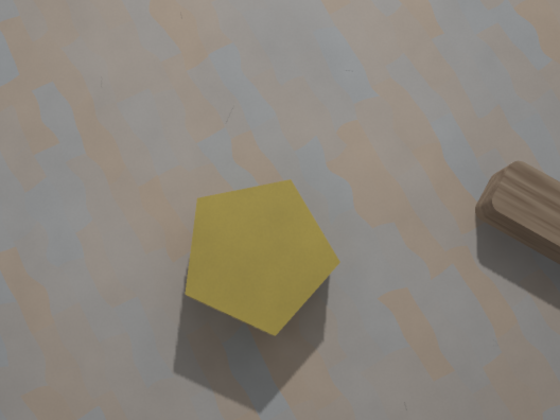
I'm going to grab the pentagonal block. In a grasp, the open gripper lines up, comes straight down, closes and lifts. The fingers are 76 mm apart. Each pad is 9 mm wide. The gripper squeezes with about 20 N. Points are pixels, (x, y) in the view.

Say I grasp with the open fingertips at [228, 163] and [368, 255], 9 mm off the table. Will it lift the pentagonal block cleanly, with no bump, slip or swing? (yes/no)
no
